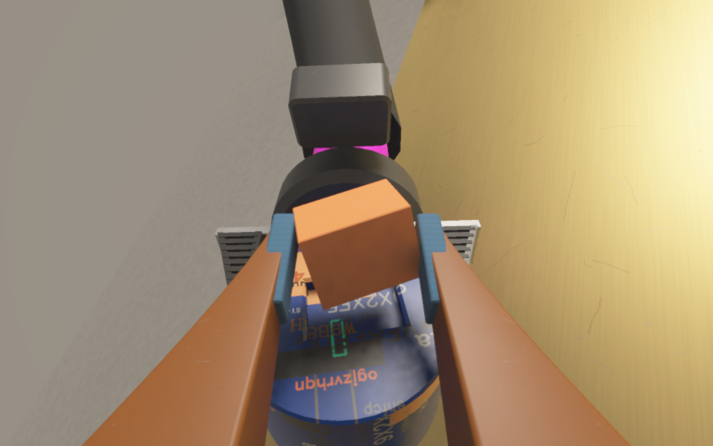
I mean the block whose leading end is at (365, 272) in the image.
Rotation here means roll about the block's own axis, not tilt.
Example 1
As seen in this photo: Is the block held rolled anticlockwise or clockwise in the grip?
anticlockwise
